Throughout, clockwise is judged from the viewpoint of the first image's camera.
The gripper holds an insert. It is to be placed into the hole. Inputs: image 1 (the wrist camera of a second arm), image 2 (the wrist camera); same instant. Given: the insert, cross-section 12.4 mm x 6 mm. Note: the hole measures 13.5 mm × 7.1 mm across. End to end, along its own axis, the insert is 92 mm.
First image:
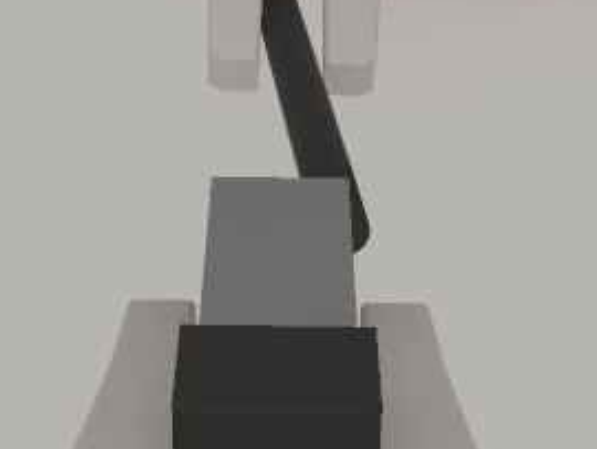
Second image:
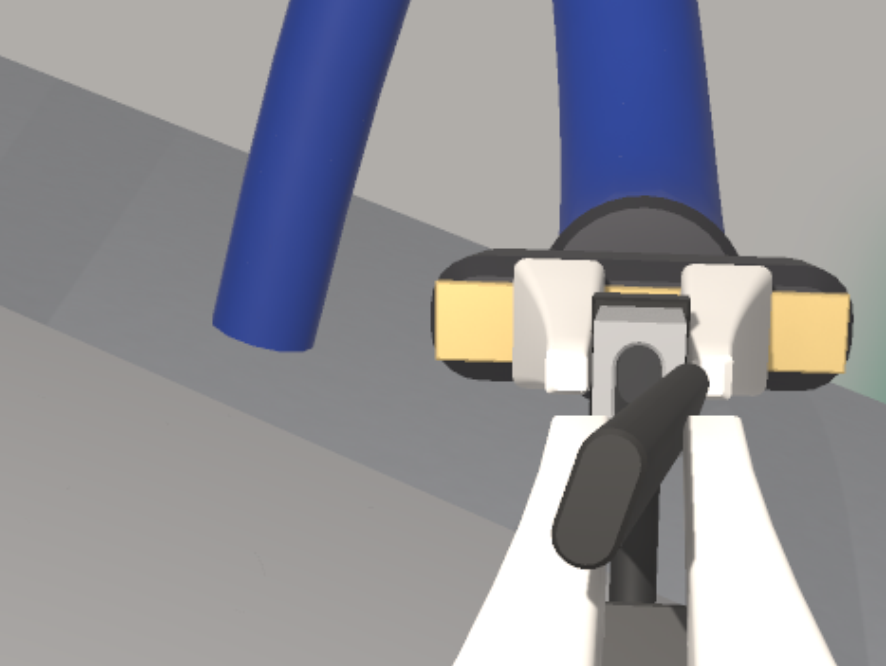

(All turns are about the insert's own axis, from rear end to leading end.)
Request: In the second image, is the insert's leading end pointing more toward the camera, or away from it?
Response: away
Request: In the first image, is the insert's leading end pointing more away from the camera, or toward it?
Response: toward
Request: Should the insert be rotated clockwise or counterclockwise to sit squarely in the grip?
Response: clockwise
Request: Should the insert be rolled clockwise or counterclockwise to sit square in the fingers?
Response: clockwise
